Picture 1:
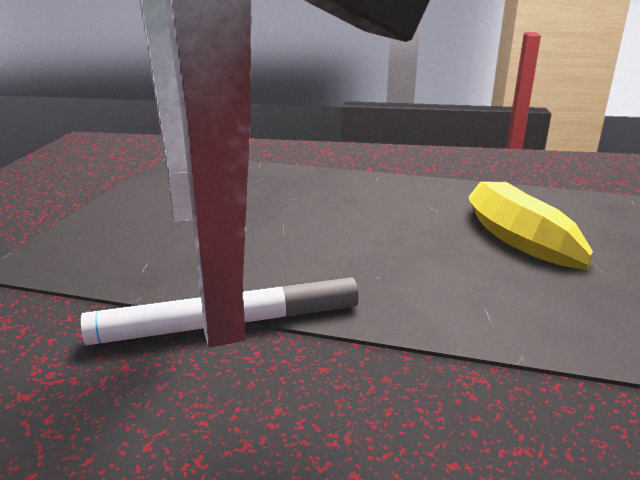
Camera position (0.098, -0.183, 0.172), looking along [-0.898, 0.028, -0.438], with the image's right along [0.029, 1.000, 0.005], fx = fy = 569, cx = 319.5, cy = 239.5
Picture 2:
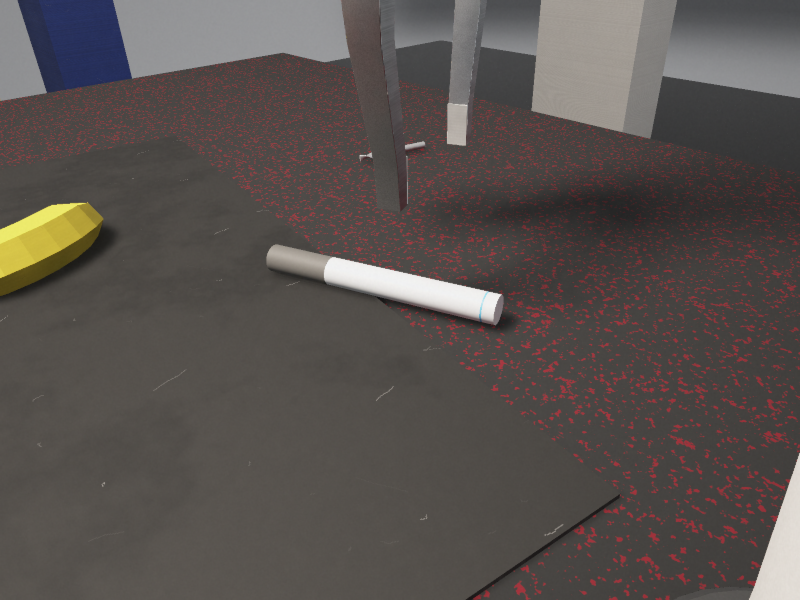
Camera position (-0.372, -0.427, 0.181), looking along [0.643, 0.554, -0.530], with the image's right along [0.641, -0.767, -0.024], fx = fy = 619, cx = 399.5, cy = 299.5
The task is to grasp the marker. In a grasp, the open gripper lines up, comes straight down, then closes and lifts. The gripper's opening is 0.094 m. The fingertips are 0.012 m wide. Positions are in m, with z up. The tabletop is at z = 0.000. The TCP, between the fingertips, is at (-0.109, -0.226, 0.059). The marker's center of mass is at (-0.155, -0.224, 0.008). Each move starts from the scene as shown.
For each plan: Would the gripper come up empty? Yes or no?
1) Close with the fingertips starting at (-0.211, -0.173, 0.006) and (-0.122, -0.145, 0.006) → No
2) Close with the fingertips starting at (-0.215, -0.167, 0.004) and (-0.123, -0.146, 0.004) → No
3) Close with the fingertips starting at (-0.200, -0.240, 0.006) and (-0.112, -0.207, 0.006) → No
